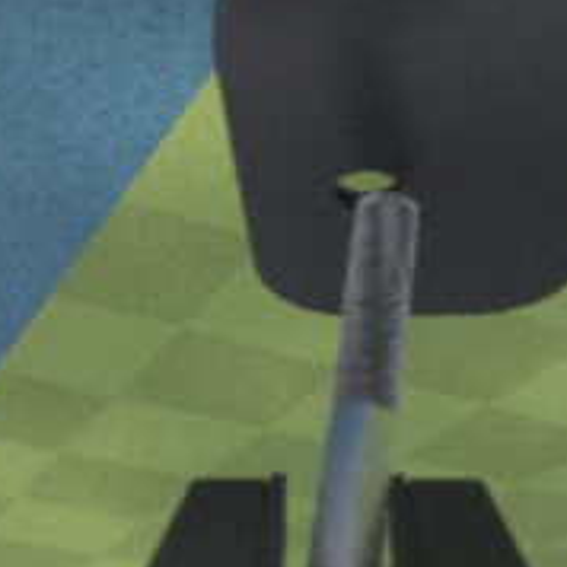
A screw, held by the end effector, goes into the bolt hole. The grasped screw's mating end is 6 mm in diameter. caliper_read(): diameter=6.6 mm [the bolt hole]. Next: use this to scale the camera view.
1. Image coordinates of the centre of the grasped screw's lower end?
[388, 208]
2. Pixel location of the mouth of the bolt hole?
[366, 192]
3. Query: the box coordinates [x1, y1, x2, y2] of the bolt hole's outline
[332, 172, 400, 211]
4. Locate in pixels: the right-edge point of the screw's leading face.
[418, 210]
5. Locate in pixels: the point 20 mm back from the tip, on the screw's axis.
[364, 403]
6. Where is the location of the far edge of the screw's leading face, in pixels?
[388, 225]
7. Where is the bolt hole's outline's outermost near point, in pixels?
[365, 172]
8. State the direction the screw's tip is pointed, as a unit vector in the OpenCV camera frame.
[0.13, -0.79, 0.60]
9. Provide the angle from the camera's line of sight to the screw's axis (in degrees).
56°
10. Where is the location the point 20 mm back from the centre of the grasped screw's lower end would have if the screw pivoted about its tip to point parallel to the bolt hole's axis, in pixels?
[394, 404]
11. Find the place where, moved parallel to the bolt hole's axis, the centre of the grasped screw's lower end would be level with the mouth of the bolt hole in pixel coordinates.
[387, 189]
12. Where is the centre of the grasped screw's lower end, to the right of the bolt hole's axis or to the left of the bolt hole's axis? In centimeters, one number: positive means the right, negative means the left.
+0.20
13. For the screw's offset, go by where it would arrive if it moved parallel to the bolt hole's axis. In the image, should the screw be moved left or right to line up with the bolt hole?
Left
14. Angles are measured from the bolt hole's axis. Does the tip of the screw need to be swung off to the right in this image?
No.
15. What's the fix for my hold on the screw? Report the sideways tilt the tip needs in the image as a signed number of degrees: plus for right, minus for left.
-7°
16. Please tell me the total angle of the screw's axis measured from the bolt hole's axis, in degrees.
7°
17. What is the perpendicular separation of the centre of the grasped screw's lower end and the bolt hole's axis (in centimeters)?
0.20 cm
